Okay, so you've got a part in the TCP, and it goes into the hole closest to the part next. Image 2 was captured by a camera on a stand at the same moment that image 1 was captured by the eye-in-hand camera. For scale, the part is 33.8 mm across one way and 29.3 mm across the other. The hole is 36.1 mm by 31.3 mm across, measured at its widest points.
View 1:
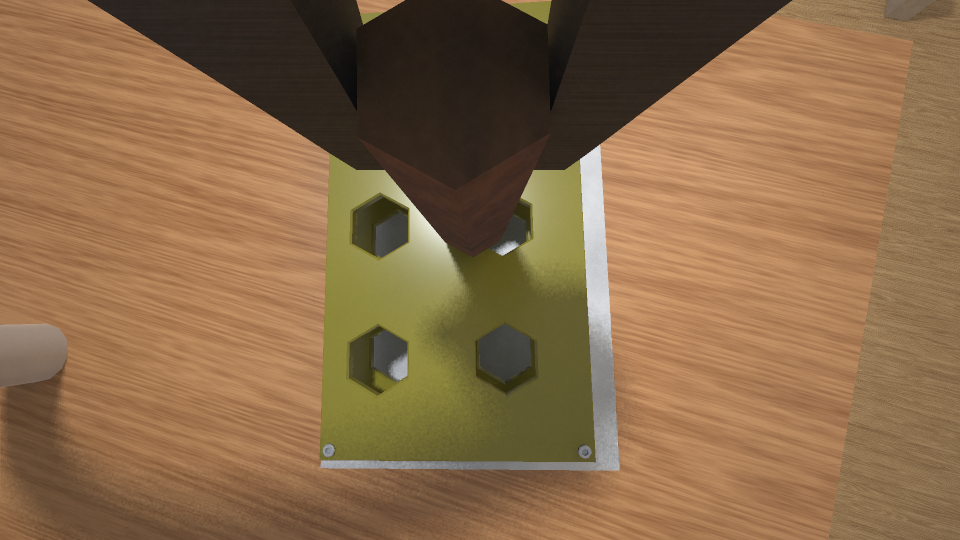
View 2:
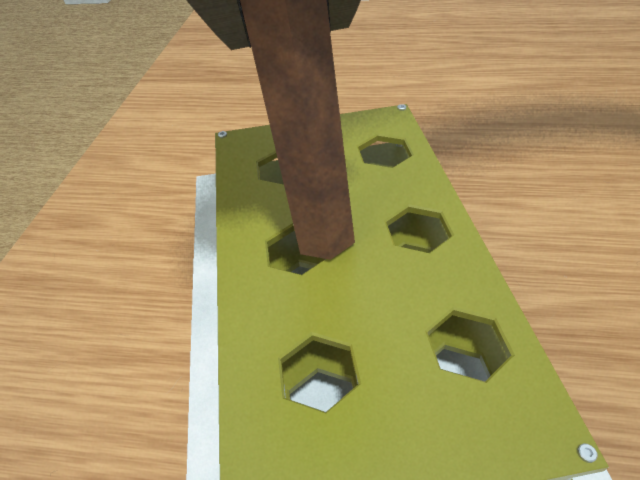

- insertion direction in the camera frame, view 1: [0.06, 0.11, 0.99]
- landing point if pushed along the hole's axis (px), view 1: [472, 226]
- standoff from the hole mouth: 2.1 mm
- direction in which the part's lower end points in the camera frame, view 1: [0.00, 0.04, 1.00]
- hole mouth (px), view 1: [501, 222]
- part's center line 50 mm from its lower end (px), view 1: [469, 204]

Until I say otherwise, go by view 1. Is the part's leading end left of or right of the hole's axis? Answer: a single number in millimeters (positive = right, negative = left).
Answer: -15.7

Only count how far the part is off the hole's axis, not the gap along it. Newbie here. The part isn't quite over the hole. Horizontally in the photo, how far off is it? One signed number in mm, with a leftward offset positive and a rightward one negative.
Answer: +15.7 mm
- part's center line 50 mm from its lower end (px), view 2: [311, 159]
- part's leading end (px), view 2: [325, 237]

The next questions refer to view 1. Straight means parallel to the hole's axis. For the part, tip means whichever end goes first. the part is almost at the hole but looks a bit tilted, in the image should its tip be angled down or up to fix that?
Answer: its tip should be angled down.
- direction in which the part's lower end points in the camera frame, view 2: [0.14, 0.72, 0.69]

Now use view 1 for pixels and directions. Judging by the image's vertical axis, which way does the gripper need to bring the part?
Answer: Up

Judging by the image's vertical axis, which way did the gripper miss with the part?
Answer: Down
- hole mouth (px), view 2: [297, 247]
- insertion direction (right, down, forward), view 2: [0.07, 0.68, 0.73]

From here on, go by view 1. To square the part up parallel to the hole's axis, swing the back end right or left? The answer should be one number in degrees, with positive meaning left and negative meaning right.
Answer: +3

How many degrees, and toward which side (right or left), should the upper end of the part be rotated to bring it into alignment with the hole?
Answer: 3° to the left
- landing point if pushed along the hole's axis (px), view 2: [325, 240]
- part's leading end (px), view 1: [472, 226]
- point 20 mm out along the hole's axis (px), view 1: [501, 211]
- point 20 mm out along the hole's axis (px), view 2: [292, 221]

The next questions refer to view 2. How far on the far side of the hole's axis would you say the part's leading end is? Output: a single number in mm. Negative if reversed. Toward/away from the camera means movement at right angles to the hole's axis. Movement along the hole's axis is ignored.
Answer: +3.0

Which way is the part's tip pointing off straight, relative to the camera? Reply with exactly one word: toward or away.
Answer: toward

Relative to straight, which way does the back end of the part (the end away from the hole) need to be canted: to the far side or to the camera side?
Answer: Camera side
